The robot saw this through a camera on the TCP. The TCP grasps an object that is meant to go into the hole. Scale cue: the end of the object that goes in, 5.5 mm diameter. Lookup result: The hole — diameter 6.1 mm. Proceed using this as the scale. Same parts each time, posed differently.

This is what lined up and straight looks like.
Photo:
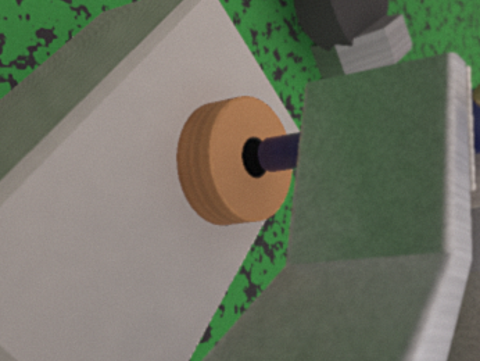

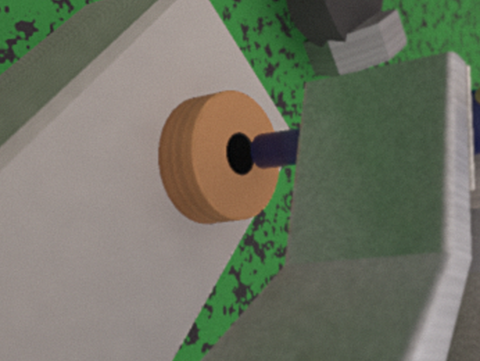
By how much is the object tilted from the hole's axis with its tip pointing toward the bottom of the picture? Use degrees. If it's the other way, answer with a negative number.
-1
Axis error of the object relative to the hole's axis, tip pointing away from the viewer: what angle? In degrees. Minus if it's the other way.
-4
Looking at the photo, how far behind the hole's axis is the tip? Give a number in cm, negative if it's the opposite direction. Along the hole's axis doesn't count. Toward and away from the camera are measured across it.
0.18
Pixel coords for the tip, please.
[260, 151]
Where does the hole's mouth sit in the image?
[240, 153]
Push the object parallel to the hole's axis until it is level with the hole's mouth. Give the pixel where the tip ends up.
[248, 153]

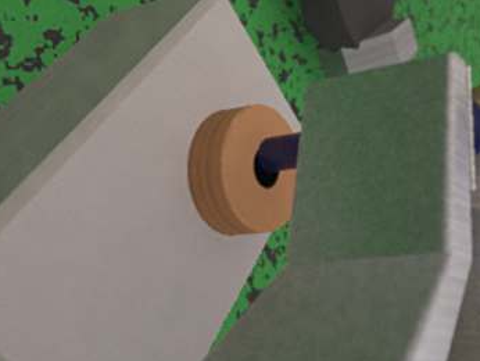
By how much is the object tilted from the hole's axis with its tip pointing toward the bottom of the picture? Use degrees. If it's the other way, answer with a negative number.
1
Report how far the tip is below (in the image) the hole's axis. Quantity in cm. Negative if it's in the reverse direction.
-0.18
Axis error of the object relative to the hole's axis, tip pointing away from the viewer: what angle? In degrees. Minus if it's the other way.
1
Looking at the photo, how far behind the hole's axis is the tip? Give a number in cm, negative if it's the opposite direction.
0.06
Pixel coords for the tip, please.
[268, 155]
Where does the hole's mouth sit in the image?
[266, 167]
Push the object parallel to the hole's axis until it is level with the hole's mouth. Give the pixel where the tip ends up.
[267, 155]

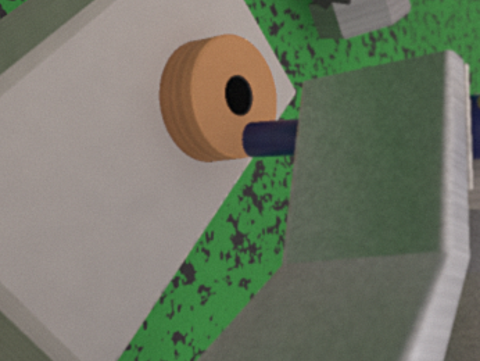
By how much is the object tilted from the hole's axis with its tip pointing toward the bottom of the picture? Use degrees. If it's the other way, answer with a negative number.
-4
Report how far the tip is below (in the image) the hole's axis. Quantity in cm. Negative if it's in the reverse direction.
0.71
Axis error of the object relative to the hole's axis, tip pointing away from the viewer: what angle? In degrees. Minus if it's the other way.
-8
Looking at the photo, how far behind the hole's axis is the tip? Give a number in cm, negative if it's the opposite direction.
-0.29
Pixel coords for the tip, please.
[251, 139]
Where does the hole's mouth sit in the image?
[239, 95]
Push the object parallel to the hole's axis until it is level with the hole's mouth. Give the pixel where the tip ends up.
[232, 142]
